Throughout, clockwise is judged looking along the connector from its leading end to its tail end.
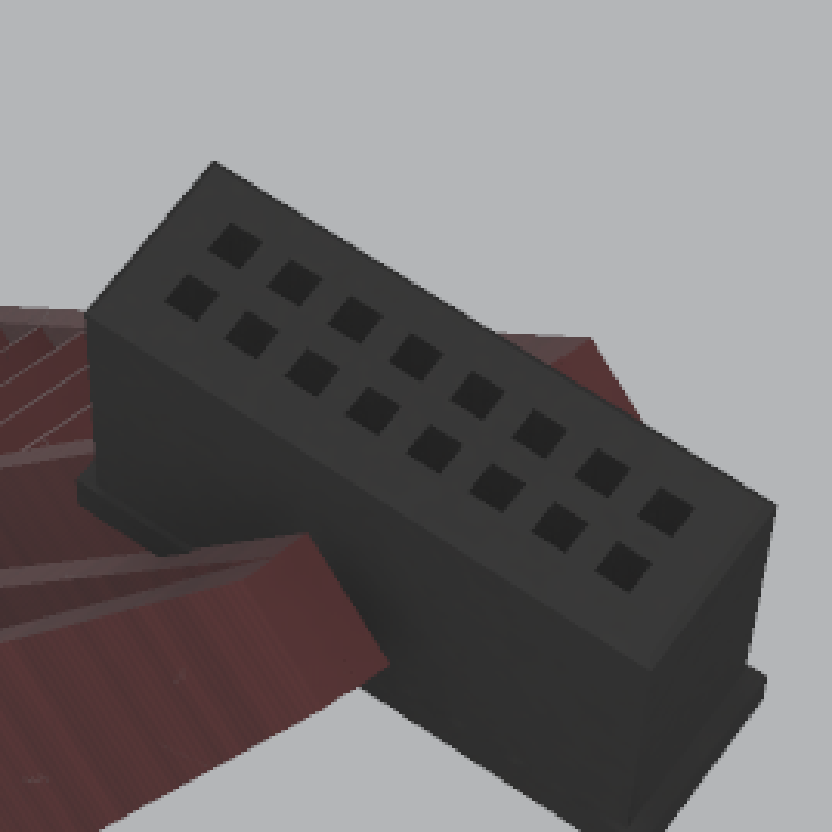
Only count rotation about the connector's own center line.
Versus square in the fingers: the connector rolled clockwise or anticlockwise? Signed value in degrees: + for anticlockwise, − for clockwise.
13
